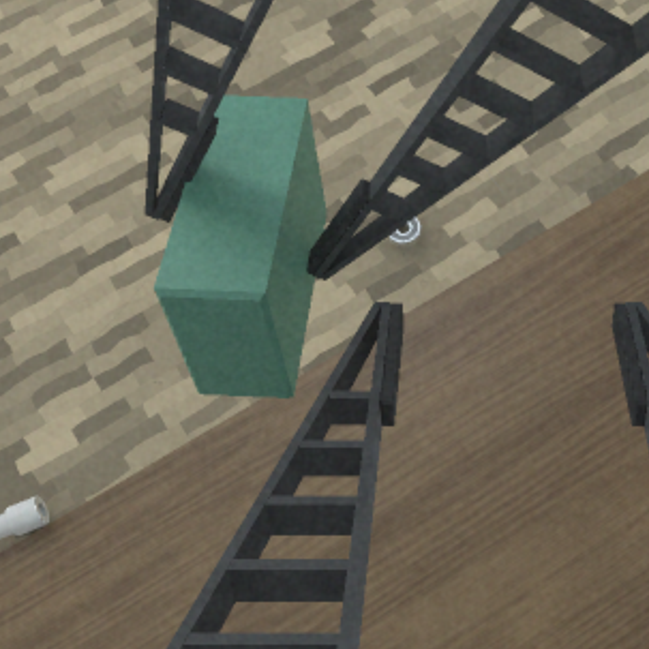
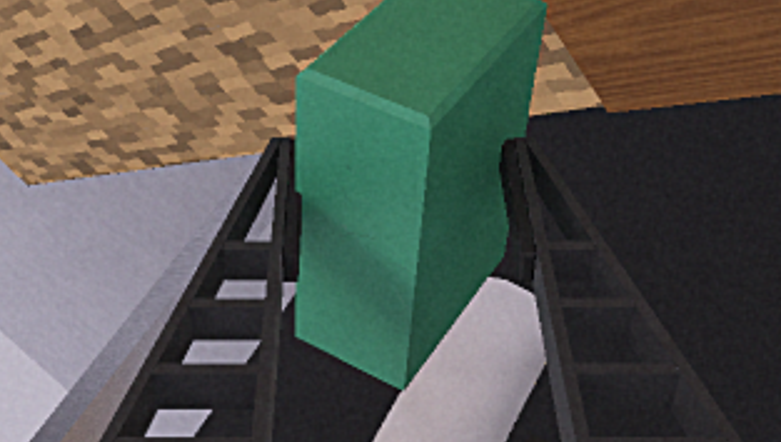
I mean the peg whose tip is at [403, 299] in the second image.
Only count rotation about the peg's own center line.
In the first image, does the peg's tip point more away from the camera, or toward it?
Toward
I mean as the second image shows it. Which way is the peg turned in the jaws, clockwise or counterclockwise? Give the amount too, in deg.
Clockwise, 32 deg
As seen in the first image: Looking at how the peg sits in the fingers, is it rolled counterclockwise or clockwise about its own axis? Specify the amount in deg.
Counterclockwise, 32 deg
